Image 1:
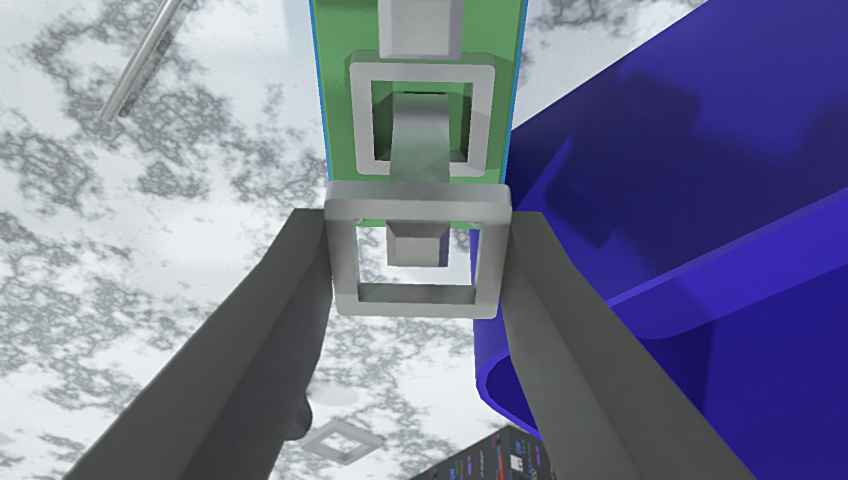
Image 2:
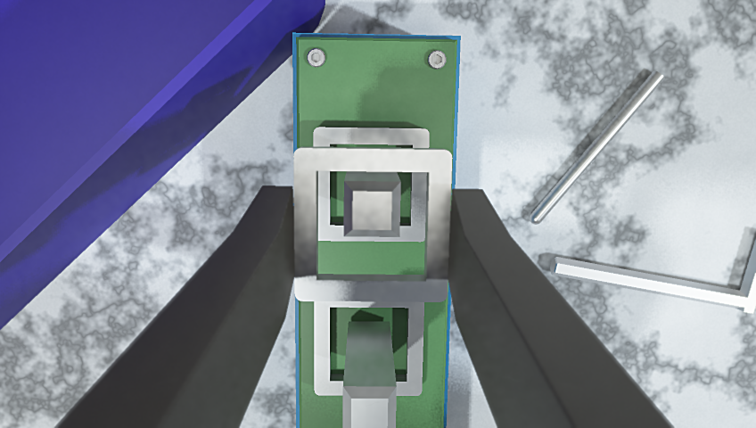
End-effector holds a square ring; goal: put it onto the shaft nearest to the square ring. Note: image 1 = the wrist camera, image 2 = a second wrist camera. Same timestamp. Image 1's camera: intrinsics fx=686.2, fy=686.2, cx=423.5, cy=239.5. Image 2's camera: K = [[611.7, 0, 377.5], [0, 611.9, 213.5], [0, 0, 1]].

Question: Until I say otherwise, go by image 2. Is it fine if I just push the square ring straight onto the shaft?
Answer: Yes. It's lined up and straight, so slide it straight on.
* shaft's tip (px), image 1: [417, 252]
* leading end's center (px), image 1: [417, 244]
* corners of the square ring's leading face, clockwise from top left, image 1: [326, 178], [510, 183], [494, 299], [339, 296]
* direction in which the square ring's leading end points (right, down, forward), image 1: [0.02, -0.72, 0.70]
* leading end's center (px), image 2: [371, 222]
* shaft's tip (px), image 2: [372, 210]
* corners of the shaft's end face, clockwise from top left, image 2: [352, 191], [391, 191], [391, 230], [352, 229]
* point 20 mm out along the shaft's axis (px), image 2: [373, 230]
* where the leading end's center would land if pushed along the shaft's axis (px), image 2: [371, 222]
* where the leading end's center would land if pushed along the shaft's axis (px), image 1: [417, 243]

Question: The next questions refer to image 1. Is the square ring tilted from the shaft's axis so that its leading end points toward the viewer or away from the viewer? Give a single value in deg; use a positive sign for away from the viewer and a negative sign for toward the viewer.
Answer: 0

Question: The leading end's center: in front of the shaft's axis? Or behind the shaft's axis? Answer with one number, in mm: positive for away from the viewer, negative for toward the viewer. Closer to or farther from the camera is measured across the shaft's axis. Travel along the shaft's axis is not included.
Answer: -2
